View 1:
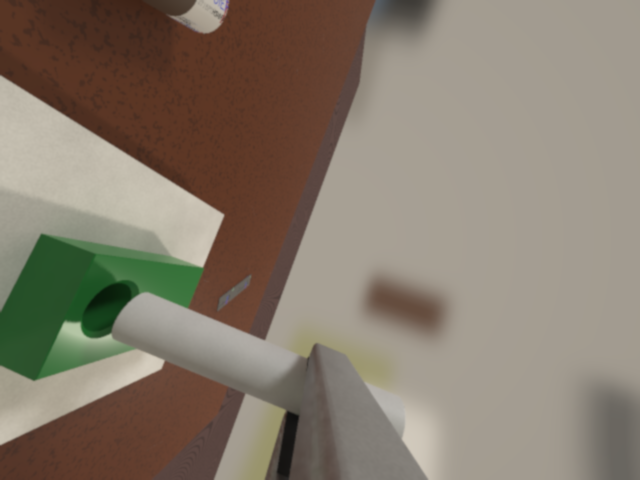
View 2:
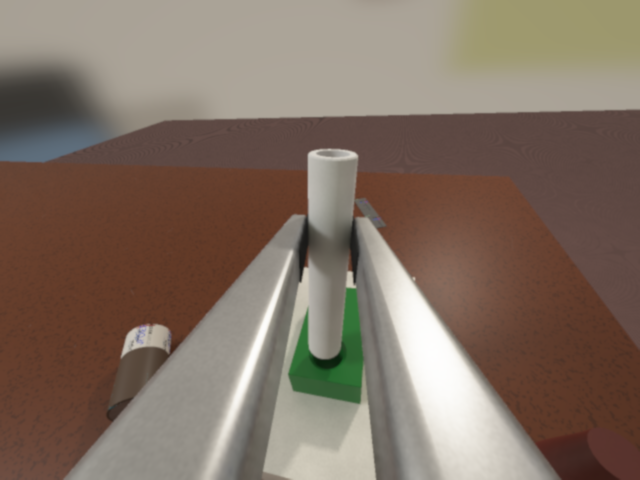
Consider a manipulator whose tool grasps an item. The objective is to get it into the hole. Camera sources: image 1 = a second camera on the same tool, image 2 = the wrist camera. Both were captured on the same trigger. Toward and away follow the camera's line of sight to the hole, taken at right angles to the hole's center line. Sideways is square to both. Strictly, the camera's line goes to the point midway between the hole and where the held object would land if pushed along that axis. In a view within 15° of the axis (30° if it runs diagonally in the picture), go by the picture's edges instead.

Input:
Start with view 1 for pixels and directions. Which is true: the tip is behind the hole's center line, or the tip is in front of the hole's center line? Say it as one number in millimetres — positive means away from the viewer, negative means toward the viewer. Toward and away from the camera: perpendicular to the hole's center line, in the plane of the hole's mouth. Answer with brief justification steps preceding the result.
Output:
View 1: tip at (133, 315), hole at (113, 308)
View 2: tip at (324, 344), hole at (327, 351)
Let g be the gap along the axis, d the offset away from view 1's camera, and s the offset downward in view 1
s ≈ -0.3 mm
In view 1 it looks 7.4 mm out along the axis: 0.79 g + 0.61 d = 7.4
In view 2 it looks -1.3 mm across the axis (right is positive): 0.6 d + 0.8 s = -1.3
Solving: g = 10.7 mm, d = -1.8 mm
So: -1.8

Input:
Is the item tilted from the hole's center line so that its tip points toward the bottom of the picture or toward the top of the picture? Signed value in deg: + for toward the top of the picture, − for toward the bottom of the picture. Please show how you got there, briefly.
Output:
Tip at (133, 315)
50 mm back along its center line: (249, 363)
If it were straight, that would be at (247, 361)
The difference has a component of 1.2 px toward the bottom of the picture
At about 2.93 px/mm, that's 1.2 / 2.93 = 0.4 mm
Its tail end leans asin(0.4 / 50) = 0° that way
So: 0

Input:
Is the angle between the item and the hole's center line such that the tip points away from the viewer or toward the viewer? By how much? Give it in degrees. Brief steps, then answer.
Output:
If it were straight, the item would be seen about 56° from end-on
It's seen about 65° from end-on
Its tail end leans 65 - 56 = 9° away from the viewer, so its tip points toward the viewer
So: 9° toward

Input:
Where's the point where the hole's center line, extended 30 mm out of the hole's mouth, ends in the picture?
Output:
(177, 334)

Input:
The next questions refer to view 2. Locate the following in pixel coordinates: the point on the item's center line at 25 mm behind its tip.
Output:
(326, 315)

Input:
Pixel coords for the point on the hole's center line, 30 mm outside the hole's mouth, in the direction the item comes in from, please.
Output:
(324, 324)

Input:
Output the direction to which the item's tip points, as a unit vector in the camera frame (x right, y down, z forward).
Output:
[-0.02, 0.87, 0.50]

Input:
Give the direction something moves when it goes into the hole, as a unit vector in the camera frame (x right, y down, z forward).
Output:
[0.07, 0.79, 0.61]

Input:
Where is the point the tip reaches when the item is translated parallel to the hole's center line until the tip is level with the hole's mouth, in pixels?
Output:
(325, 353)

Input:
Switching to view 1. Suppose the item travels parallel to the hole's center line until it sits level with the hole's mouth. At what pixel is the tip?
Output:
(110, 306)
